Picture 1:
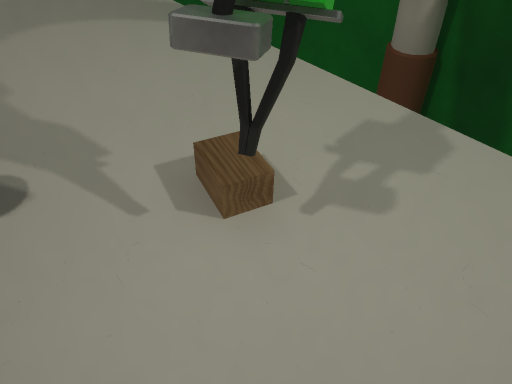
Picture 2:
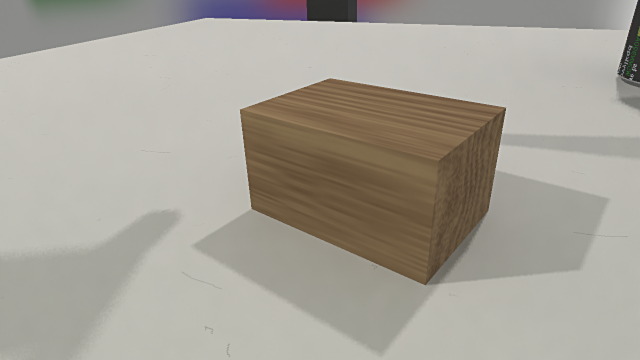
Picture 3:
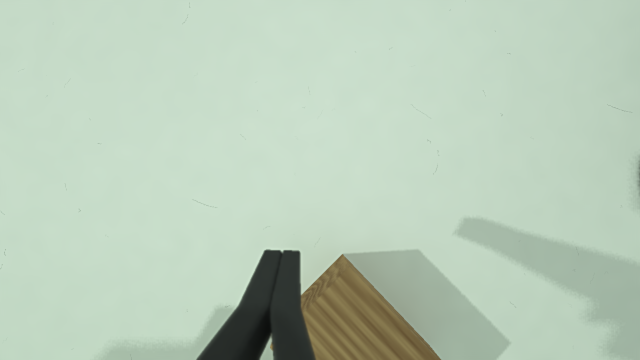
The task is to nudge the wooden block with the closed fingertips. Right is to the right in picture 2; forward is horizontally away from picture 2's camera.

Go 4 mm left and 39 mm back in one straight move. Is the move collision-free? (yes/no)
yes
